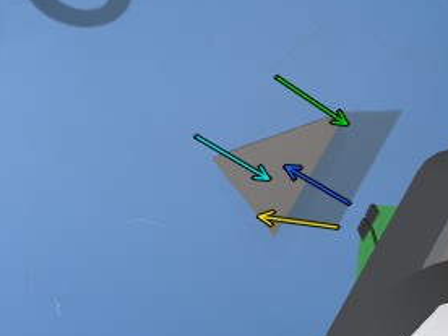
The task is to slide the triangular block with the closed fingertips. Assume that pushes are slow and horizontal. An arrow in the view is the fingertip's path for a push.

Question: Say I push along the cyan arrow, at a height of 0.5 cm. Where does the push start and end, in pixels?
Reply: From [196, 136] to [268, 178]

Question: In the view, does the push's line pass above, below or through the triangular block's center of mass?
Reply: Below it

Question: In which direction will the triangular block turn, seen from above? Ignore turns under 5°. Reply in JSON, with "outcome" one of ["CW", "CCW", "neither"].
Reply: {"outcome": "CCW"}
